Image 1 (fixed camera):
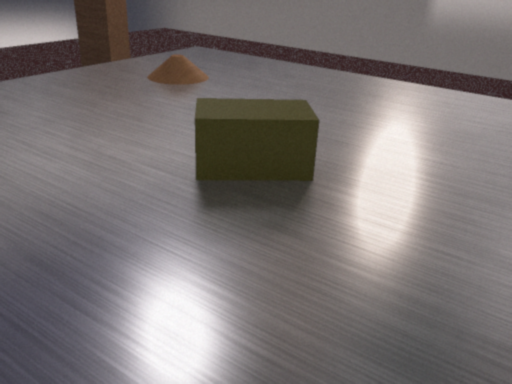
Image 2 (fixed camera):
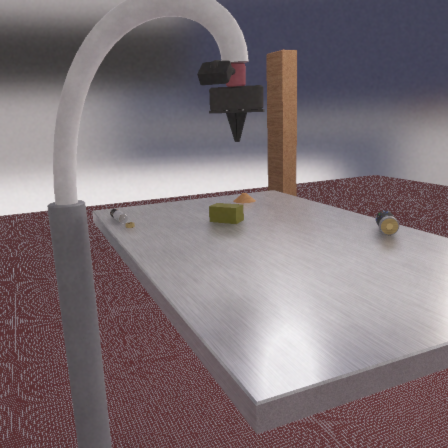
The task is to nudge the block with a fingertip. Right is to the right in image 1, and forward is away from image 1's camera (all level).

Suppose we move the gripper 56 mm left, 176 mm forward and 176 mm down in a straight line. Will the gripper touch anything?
Yes
